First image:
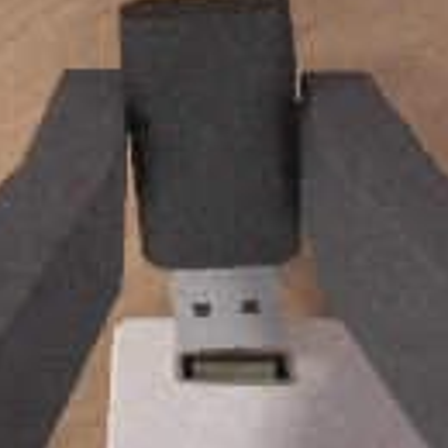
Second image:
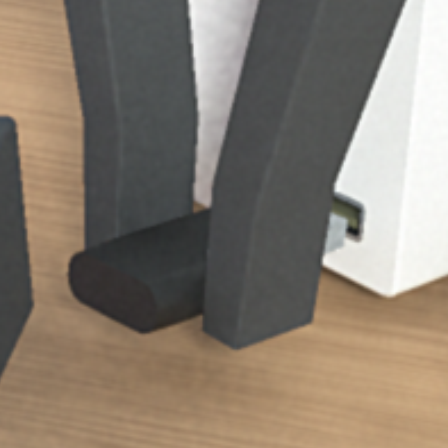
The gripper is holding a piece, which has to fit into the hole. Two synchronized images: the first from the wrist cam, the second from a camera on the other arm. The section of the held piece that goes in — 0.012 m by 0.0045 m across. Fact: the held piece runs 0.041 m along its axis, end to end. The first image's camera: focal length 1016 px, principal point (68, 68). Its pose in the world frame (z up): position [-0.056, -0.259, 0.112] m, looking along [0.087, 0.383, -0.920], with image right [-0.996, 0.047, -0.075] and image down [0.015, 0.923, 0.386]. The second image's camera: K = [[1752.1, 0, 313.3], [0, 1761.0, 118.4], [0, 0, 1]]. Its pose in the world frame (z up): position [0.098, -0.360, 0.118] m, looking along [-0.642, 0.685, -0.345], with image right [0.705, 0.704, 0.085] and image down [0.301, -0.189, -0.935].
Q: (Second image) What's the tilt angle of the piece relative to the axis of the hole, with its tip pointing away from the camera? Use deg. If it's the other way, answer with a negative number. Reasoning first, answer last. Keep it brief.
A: If it were straight, the piece would be seen about 48° from end-on
It's seen about 43° from end-on
Its tail end leans 48 - 43 = 5° toward the camera, so its tip points away from the camera
Answer: 5
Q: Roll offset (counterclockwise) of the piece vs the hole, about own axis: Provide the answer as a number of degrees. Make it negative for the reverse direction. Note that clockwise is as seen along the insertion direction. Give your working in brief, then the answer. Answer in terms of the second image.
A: Across its tip, its midline runs from (314, 234) to (317, 206)
Matched to the hole, that would run from (314, 234) to (317, 206)
So it's rolled about 0°
Answer: 0
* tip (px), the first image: (227, 336)
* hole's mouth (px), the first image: (234, 366)
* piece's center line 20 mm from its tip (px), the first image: (216, 187)
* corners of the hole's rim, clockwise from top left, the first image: (181, 353), (285, 354), (290, 381), (182, 380)
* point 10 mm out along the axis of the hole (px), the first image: (236, 295)
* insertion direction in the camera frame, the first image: [0.05, 0.92, 0.38]
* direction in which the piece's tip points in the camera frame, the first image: [0.12, 0.91, 0.40]
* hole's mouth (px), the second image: (330, 209)
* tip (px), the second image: (315, 220)
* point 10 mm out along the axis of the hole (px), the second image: (282, 224)
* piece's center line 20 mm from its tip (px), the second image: (223, 253)
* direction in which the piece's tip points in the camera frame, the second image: [0.65, -0.19, 0.74]
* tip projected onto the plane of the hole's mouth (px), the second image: (334, 214)
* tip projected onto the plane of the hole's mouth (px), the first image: (227, 363)
